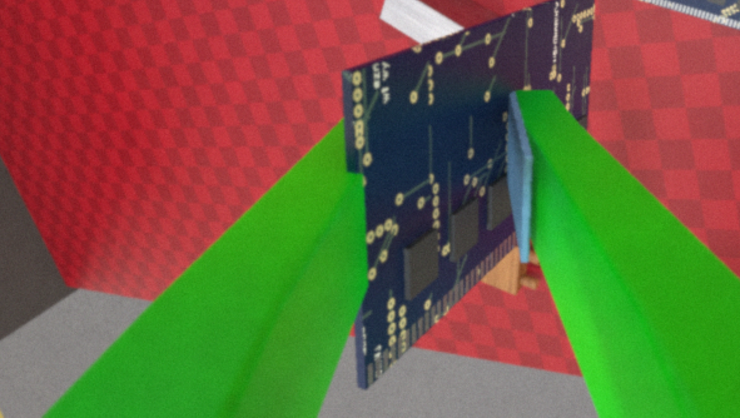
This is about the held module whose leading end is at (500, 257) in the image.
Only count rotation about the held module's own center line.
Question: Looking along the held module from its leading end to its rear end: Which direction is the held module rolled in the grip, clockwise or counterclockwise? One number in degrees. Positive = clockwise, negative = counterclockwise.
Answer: -30
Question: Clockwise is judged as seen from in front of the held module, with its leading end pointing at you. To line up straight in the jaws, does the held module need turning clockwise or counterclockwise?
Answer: clockwise
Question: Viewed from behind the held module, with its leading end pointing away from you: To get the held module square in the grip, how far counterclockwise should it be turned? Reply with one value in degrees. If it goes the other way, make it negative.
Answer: 30
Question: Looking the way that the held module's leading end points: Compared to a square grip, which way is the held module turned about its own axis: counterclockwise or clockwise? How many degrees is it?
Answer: clockwise, 30 degrees
